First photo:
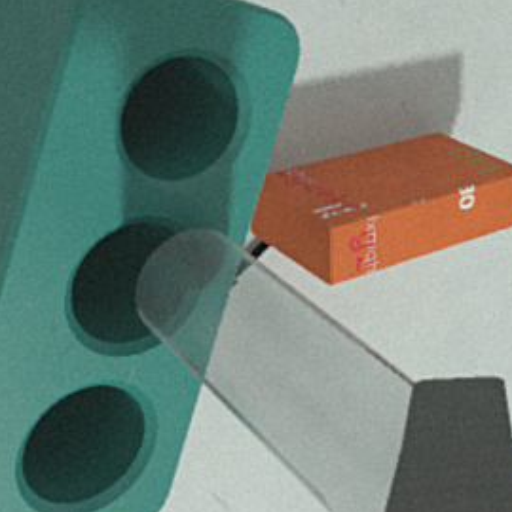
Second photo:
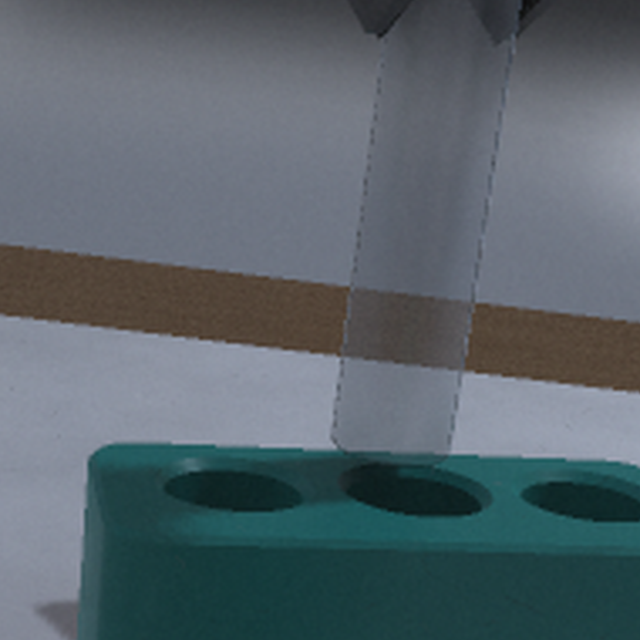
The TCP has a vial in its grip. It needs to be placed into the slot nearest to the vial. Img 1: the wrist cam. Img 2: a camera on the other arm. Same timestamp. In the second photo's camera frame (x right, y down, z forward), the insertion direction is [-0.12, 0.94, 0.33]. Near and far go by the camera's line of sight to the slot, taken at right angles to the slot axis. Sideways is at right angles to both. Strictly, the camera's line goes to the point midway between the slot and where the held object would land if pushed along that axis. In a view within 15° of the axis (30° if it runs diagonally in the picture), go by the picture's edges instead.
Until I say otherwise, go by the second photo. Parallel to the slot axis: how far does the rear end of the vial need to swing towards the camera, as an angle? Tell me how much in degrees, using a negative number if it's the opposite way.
-1

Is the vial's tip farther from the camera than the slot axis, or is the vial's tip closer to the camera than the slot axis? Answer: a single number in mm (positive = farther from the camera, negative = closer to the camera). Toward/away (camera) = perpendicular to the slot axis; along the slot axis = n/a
5.5

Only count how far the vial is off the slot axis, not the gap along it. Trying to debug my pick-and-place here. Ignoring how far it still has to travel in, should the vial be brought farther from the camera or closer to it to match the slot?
Closer

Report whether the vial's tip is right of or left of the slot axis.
left
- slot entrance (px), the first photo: (137, 286)
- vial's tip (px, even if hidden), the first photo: (188, 281)
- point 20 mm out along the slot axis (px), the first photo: (190, 334)
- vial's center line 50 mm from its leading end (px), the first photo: (343, 419)
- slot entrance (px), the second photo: (415, 489)
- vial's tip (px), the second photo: (390, 449)
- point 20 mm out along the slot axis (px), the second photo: (430, 372)
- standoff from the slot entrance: 4.6 mm
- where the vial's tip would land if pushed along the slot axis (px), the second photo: (386, 474)
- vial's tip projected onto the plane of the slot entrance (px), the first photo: (176, 271)
